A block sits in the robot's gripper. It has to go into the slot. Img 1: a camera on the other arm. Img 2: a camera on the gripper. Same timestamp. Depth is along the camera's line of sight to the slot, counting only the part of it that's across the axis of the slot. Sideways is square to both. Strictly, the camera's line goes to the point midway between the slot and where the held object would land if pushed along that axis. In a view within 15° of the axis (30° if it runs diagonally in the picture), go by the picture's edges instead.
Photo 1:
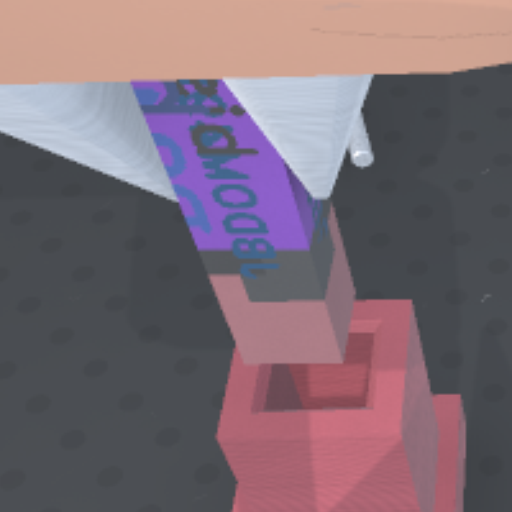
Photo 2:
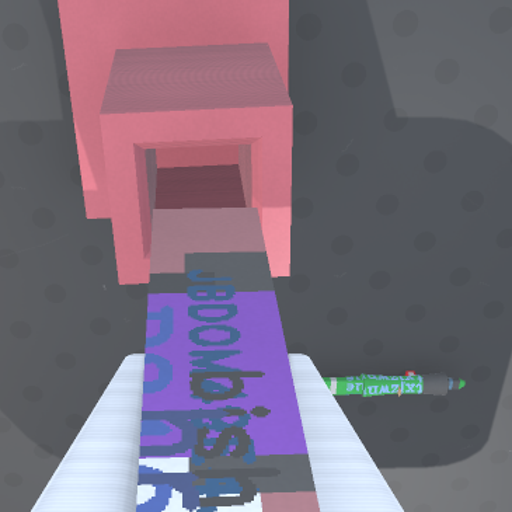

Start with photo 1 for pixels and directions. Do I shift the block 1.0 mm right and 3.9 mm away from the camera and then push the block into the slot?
Yes. It's already straight, so go ahead.

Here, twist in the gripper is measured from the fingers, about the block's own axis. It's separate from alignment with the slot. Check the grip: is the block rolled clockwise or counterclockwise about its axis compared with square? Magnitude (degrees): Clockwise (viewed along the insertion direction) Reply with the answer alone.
0°
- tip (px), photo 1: (301, 328)
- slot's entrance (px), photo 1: (318, 364)
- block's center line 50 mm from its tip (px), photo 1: (235, 127)
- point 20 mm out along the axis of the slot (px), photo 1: (298, 300)
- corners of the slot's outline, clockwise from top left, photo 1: (275, 328), (373, 326), (364, 401), (261, 405)
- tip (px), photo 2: (205, 254)
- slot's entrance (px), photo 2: (200, 200)
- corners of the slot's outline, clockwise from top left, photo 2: (144, 152), (252, 147), (253, 244), (152, 249)
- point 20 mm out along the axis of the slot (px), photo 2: (203, 244)
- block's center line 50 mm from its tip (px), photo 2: (216, 419)
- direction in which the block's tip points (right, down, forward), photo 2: [-0.04, -0.55, 0.83]
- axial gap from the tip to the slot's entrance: 16.1 mm
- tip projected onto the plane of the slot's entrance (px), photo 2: (203, 218)
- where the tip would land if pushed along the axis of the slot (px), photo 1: (318, 379)
